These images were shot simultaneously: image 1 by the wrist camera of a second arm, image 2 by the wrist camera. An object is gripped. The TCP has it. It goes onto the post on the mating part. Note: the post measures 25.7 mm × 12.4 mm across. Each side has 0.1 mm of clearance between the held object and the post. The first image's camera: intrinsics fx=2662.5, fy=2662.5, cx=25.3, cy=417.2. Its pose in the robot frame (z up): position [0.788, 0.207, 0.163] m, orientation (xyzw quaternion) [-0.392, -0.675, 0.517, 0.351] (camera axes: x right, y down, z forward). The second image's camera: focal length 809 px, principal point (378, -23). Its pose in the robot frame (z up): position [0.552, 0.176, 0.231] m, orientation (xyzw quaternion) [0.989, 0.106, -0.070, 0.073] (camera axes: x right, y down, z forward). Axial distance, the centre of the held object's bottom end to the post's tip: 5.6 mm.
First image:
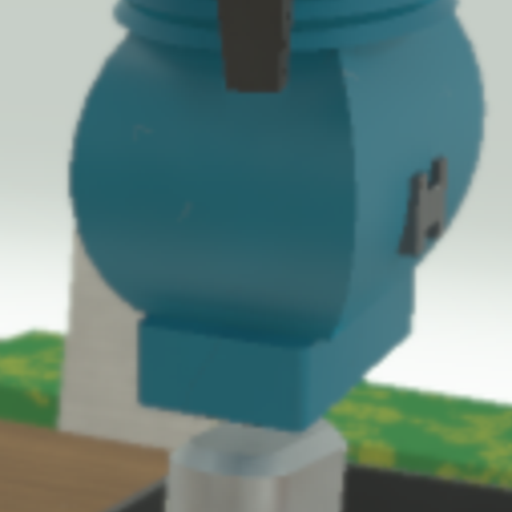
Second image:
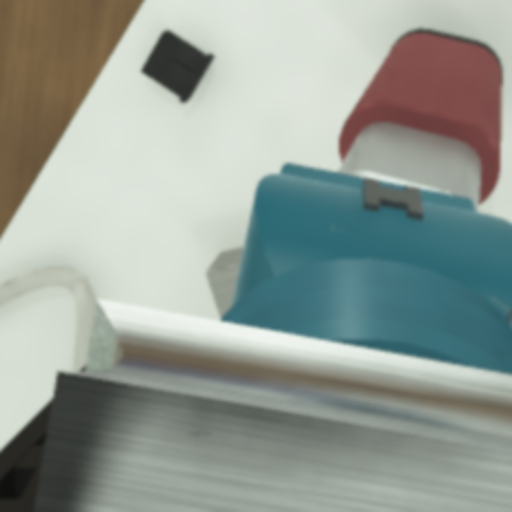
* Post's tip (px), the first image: (261, 431)
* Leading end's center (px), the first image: (279, 368)
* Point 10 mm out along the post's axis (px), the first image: (270, 332)
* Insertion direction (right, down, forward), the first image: [-0.07, 0.97, 0.22]
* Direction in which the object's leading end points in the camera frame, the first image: [0.02, 0.93, 0.37]
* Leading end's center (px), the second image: (367, 230)
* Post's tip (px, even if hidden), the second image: (398, 221)
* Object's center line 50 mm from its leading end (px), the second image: (372, 479)
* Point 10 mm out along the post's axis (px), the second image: (390, 248)
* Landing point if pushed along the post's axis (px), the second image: (373, 215)
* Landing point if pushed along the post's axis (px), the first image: (274, 424)
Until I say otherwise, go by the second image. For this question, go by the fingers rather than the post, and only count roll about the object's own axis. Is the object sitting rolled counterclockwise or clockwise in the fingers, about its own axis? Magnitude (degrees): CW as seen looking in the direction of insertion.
Clockwise, 13.6°
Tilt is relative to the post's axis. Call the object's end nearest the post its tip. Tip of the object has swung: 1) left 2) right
1
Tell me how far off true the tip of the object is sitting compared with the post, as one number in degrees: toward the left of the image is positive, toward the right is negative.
10.4°
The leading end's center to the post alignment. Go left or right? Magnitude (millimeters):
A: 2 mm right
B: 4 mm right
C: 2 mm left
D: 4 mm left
B
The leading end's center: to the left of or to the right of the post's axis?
Left
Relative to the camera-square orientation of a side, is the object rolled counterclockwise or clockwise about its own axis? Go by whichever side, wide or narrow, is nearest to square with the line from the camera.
Clockwise
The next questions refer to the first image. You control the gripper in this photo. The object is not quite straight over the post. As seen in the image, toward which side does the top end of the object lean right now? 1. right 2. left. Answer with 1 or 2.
2
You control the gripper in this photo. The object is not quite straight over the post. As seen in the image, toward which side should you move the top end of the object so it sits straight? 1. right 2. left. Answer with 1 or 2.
1
